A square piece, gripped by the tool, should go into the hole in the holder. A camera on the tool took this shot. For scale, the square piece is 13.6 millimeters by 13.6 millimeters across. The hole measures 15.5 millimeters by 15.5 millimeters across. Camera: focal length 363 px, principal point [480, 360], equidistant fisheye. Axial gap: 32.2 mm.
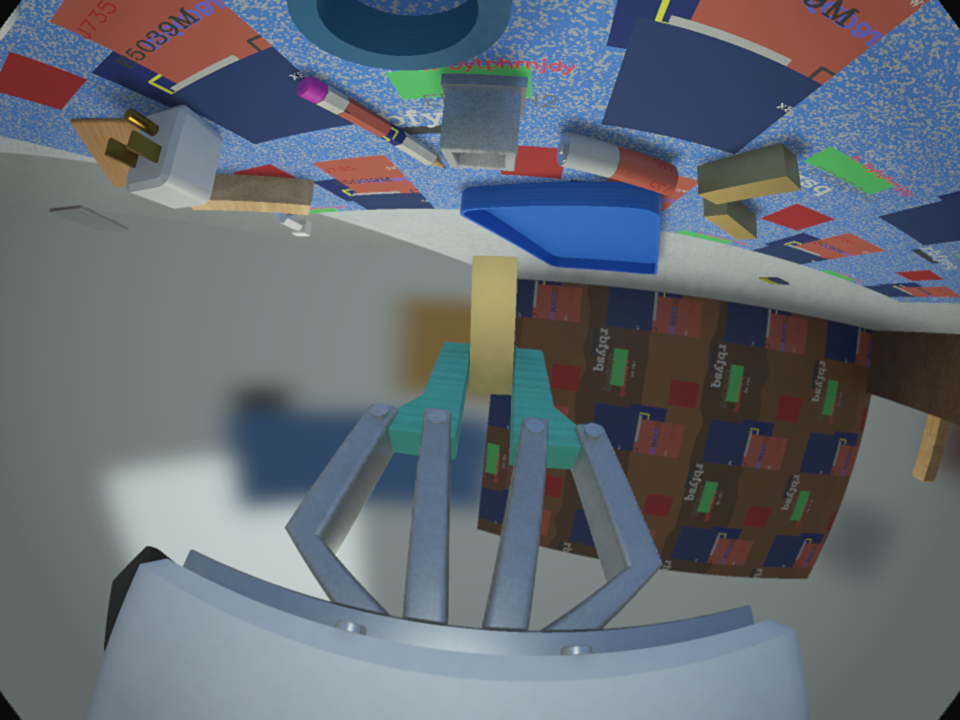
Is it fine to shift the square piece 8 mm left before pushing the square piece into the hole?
No. Tilt the square piece's rear end 3 degrees left and 4 degrees farther from the camera, pivoting on its tip. Then make that move, and push it straight in.
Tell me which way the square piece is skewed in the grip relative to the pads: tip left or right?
Left
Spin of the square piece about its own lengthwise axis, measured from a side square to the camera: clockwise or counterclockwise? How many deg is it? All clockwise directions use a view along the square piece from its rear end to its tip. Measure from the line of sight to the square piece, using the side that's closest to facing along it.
Counterclockwise, 1 degree
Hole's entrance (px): [480, 160]
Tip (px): [495, 257]
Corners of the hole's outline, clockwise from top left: [453, 152], [504, 155], [503, 168], [458, 165]
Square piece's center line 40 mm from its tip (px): [491, 378]
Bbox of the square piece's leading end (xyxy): [472, 255, 517, 260]
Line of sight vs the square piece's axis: 85 degrees
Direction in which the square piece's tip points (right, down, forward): [0.03, -0.98, -0.20]
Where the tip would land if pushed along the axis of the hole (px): [503, 162]
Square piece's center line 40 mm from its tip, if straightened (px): [485, 375]
